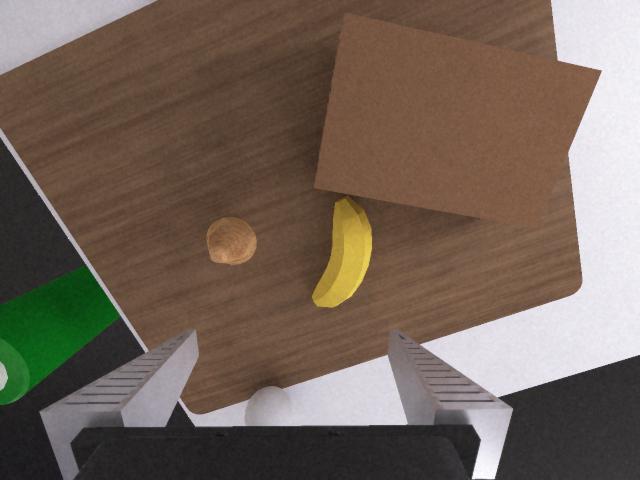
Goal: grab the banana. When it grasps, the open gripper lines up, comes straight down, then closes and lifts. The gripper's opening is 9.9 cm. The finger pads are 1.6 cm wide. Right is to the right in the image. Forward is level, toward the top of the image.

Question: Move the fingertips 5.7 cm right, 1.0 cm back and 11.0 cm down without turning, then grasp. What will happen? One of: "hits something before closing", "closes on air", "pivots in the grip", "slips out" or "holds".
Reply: holds

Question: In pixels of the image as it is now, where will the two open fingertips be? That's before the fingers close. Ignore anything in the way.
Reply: [311, 273] and [419, 274]

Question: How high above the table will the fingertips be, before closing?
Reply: 0.9 cm
